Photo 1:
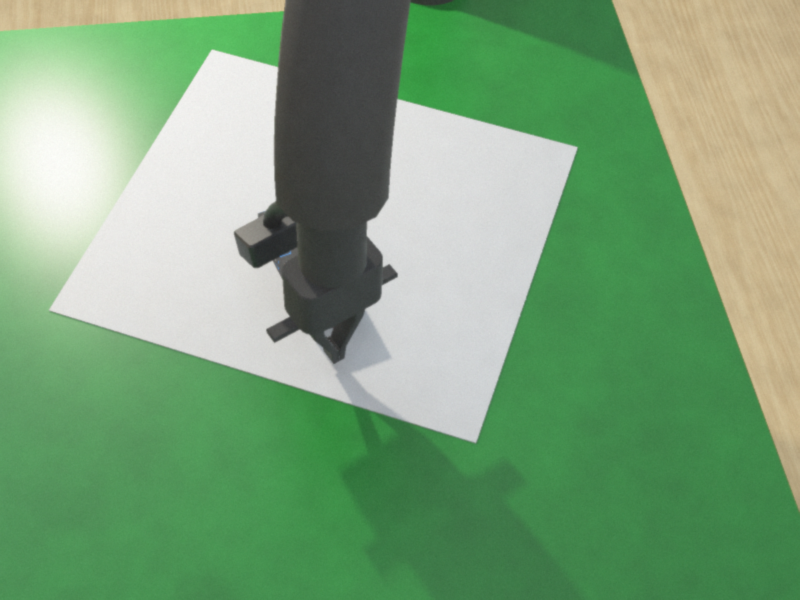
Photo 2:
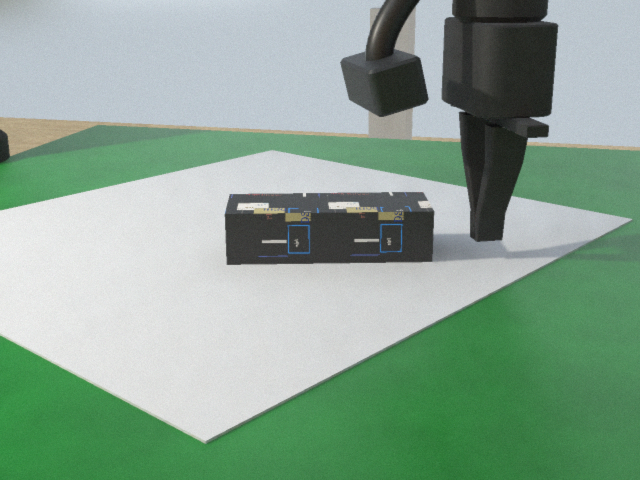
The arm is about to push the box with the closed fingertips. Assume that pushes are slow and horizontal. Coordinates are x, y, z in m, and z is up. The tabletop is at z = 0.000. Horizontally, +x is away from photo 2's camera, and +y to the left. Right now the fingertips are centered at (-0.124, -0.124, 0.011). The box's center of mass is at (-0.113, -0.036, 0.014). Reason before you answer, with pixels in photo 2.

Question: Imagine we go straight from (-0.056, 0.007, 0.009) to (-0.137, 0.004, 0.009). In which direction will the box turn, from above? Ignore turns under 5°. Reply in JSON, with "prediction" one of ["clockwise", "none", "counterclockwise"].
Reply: Center of mass: (328, 227)
Path: (258, 209) to (253, 250)
Looking along the push, its line passes 0.041 m right of the center of mass.
Pushing on the right turns it counterclockwise.
Answer: {"prediction": "counterclockwise"}
